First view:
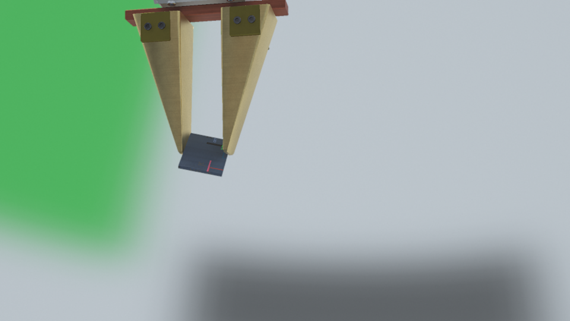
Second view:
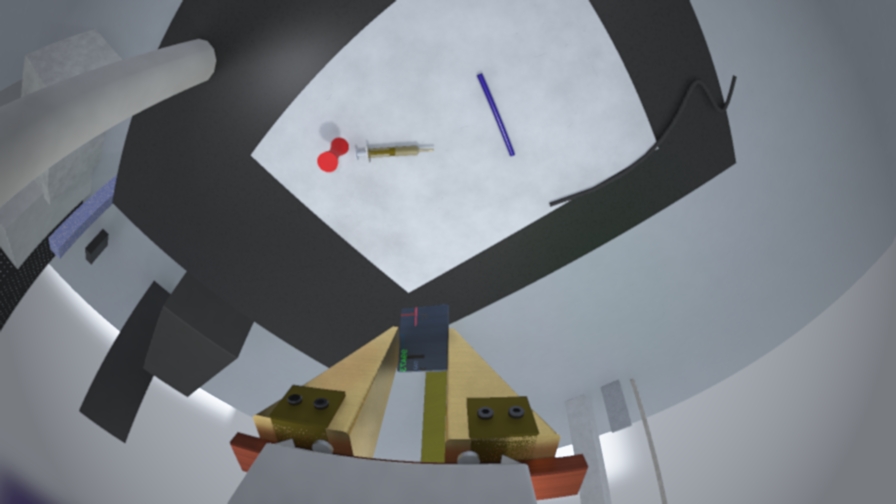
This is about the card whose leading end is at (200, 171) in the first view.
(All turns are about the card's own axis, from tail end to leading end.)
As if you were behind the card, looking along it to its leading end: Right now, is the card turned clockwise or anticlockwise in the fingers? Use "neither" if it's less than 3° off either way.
Anticlockwise
